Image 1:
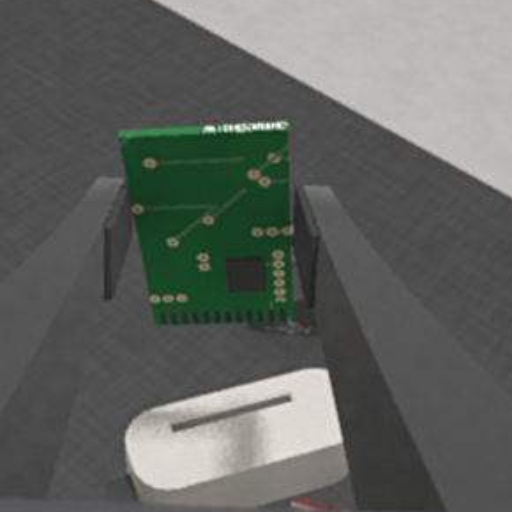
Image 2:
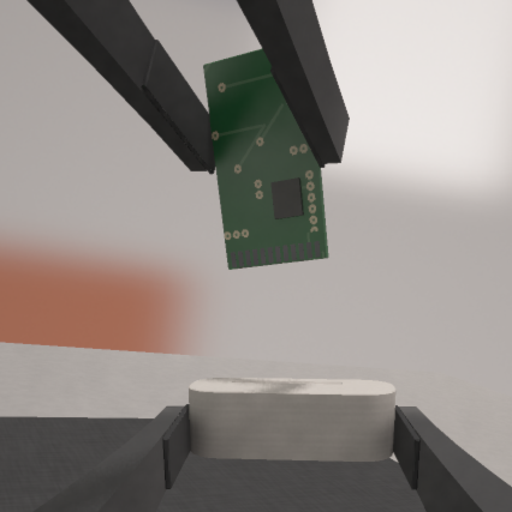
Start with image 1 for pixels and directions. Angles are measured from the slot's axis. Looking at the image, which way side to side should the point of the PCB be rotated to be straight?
Left

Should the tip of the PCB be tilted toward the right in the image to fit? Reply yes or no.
no

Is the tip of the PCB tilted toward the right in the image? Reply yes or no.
yes

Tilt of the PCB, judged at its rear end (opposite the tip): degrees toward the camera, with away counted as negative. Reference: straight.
2°

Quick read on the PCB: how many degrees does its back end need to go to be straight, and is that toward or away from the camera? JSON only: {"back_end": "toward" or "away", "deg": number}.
{"back_end": "away", "deg": 2}

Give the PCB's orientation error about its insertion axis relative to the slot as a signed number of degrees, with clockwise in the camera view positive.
20°

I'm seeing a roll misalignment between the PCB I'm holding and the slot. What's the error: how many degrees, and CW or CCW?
20° CW

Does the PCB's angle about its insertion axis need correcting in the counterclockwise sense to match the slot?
Yes.

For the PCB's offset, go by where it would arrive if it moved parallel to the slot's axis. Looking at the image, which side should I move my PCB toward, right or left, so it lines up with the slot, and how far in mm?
Right, 2.7 mm

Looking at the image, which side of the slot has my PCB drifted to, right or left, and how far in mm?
Left, 2.7 mm
